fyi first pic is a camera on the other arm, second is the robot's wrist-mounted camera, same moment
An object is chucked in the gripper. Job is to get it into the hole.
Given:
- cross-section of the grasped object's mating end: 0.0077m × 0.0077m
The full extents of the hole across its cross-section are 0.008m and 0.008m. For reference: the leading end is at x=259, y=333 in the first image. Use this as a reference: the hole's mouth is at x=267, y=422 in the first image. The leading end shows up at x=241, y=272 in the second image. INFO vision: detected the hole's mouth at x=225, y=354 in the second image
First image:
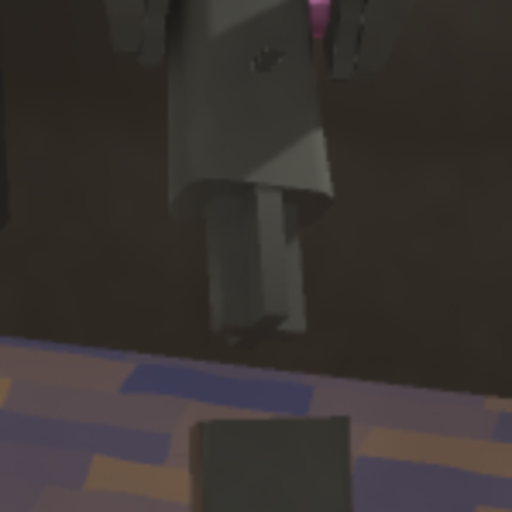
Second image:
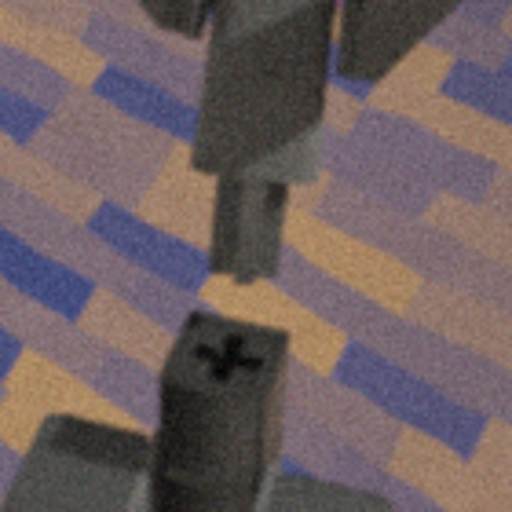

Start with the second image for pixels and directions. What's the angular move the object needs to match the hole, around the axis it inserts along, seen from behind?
18 degrees clockwise

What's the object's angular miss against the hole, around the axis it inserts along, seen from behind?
18 degrees counterclockwise

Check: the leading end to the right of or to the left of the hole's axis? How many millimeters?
1.5 mm right

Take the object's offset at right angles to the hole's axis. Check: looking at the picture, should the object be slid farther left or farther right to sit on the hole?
Farther left

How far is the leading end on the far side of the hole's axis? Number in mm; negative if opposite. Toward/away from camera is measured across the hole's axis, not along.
4.8

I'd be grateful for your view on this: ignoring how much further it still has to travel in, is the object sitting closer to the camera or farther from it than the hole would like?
farther

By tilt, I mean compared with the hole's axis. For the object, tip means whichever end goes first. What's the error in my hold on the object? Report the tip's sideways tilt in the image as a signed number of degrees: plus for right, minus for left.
-5°

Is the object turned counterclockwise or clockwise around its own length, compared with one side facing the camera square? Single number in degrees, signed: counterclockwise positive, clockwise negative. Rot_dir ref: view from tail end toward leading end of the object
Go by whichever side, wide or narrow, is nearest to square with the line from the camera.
6

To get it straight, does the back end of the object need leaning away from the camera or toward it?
Toward the camera

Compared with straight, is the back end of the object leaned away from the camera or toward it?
Away from the camera
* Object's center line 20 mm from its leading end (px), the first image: x=245, y=125
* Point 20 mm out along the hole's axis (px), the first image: x=259, y=184
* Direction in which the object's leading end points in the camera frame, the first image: [0.02, 0.94, -0.33]
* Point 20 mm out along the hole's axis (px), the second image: x=229, y=209
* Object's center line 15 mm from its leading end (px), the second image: x=257, y=143
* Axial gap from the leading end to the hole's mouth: 8.0 mm
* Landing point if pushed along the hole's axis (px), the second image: x=239, y=326
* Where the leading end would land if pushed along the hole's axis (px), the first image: x=262, y=426
